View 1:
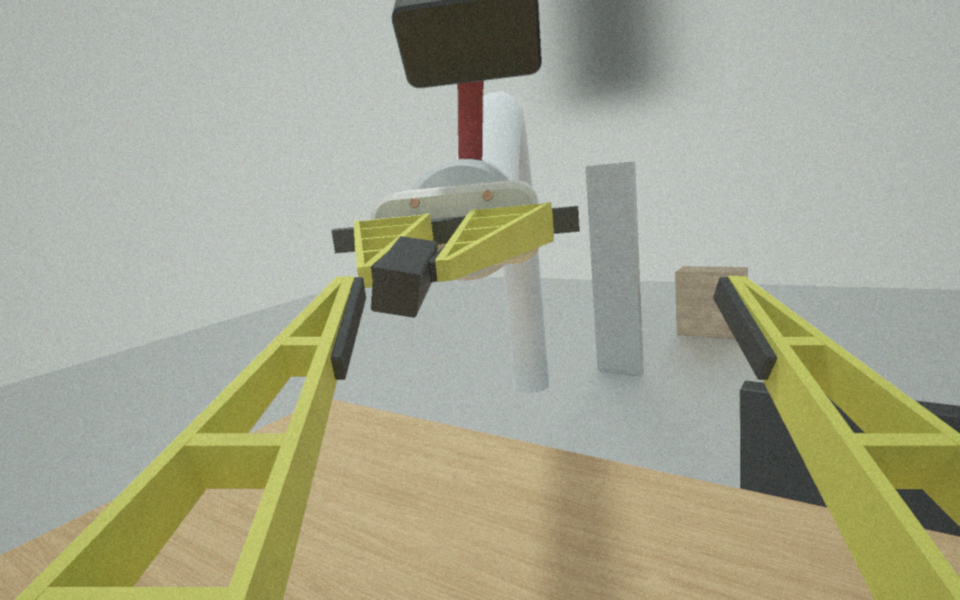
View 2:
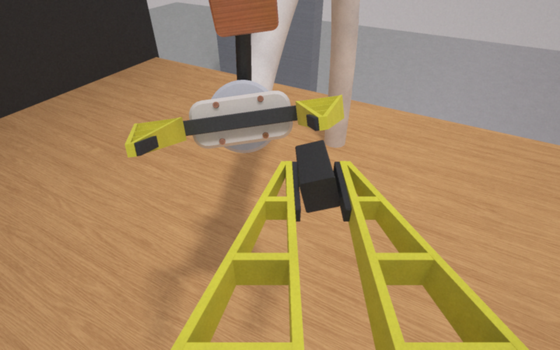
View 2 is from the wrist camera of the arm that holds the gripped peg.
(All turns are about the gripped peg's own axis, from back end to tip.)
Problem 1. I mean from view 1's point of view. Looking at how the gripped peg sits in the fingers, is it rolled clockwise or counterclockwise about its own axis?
clockwise
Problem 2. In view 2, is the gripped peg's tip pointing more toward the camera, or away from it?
away
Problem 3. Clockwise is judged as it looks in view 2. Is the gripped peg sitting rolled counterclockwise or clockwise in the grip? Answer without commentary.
counterclockwise
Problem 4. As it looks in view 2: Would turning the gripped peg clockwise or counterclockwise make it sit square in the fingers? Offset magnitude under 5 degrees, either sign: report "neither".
clockwise
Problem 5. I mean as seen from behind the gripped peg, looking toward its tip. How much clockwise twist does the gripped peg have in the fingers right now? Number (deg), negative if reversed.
-14.3
